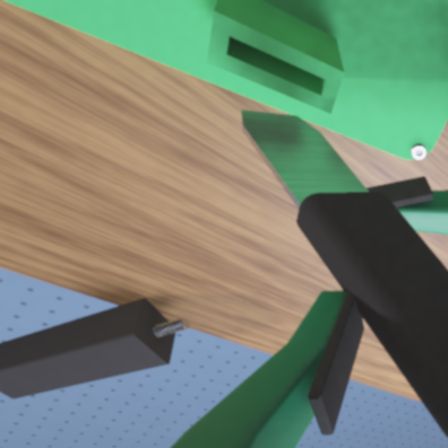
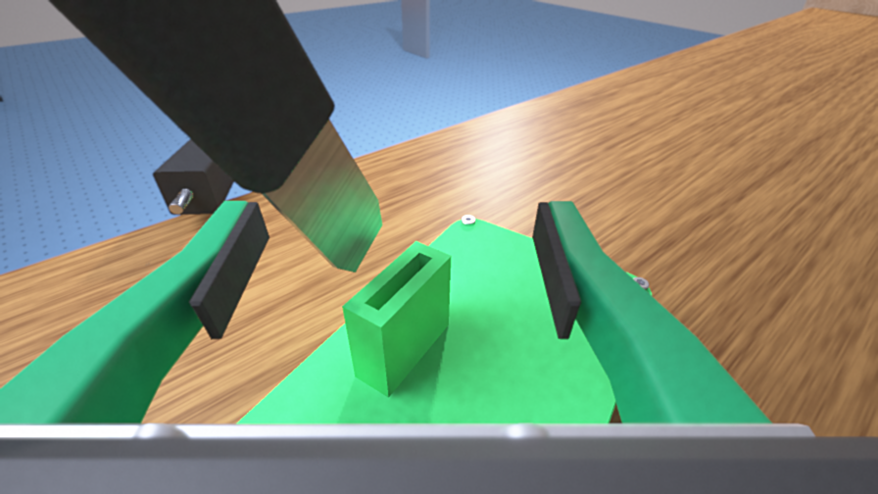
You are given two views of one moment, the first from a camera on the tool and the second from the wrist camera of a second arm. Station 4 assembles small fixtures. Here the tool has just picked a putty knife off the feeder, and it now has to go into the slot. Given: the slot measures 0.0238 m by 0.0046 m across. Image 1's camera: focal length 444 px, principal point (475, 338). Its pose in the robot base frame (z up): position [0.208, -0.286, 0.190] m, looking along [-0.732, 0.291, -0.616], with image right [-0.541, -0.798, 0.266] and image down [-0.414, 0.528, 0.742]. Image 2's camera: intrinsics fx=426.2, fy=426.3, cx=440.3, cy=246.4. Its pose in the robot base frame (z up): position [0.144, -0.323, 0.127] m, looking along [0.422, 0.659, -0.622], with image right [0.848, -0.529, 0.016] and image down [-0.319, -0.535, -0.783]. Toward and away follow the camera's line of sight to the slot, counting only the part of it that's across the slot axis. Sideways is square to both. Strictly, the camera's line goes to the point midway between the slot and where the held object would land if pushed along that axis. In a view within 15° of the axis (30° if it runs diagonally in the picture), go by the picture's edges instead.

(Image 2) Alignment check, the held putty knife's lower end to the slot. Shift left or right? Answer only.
Right
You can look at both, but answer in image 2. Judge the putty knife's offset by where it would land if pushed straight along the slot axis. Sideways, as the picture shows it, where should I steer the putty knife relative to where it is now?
Further right
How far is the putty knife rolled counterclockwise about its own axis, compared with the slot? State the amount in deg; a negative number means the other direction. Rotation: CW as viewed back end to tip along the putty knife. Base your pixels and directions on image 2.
+5
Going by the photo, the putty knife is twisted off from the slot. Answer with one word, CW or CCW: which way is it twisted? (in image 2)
CCW
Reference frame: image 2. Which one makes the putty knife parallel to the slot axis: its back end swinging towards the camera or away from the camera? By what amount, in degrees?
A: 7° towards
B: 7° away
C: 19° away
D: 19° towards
C
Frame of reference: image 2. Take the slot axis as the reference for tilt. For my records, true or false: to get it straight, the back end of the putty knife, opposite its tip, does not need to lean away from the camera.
False
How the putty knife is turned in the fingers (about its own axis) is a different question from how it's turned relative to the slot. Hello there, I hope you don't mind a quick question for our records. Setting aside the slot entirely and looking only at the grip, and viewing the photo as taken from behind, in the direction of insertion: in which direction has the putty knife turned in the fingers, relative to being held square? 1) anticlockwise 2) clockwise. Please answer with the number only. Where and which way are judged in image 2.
2
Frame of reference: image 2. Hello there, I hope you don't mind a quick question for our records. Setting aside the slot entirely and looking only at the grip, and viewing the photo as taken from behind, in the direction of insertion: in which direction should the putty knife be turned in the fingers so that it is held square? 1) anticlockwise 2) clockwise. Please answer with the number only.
1
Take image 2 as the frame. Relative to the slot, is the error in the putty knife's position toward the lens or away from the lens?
Away from the lens
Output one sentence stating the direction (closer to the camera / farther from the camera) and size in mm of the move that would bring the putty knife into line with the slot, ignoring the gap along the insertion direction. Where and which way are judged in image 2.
Move it 6.6 mm closer to the camera.
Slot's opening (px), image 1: (278, 67)
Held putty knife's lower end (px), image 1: (270, 114)
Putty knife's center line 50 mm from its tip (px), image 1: (364, 237)
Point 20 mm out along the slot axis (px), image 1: (277, 98)
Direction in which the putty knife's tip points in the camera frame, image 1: [-0.59, -0.74, 0.32]
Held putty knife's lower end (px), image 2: (368, 248)
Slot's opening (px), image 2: (400, 279)
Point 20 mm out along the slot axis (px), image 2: (396, 216)
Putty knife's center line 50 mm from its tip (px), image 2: (256, 101)
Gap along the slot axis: 6.1 mm
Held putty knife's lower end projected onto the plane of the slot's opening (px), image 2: (370, 265)
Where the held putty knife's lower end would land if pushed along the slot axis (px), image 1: (270, 104)
